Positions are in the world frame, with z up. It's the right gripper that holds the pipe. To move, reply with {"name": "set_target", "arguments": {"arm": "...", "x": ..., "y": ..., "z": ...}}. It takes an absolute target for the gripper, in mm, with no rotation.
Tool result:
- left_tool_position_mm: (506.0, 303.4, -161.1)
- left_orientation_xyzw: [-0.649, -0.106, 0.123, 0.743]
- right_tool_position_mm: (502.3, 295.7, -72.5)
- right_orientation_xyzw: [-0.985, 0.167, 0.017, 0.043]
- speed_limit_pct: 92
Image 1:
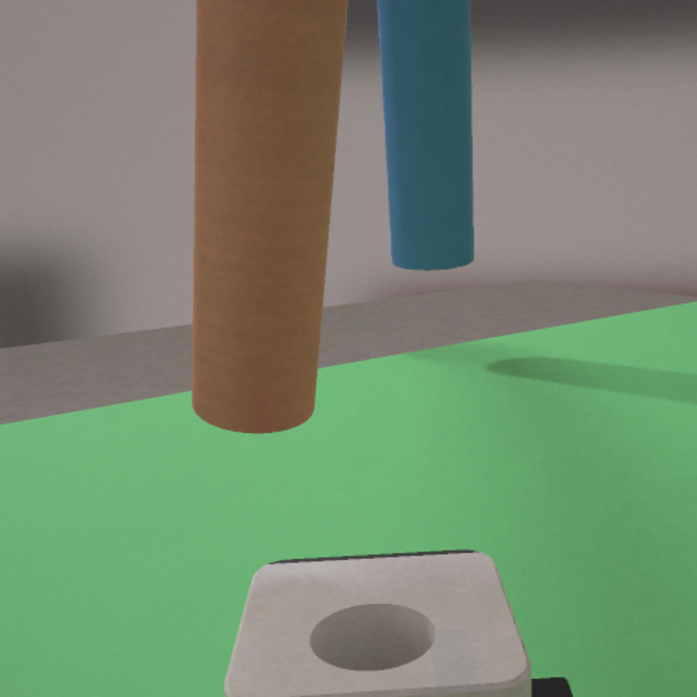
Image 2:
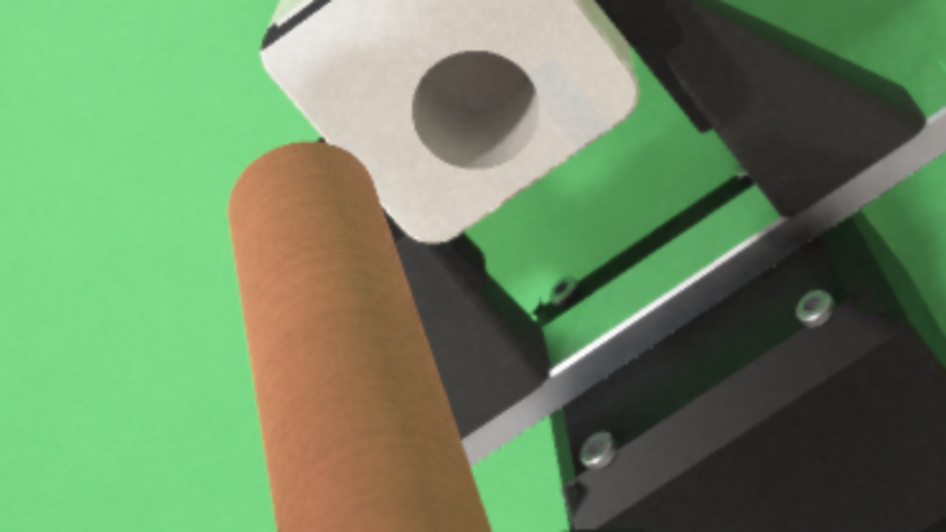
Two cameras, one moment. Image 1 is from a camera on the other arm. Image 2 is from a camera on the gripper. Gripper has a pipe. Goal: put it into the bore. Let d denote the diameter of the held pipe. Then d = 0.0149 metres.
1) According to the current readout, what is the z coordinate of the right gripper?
-72.5 mm

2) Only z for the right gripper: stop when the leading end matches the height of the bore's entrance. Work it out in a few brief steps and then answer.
Now at (502.3, 295.7, -72.5)
Move by (0.0, 0.0, -26.6)
x: 502.3 + 0.0 = 502.3
y: 295.7 + 0.0 = 295.7
z: -72.5 - 26.6 = -99.1
Answer: {"name": "set_target", "arguments": {"arm": "right", "x": 502.3, "y": 295.7, "z": -99.1}}
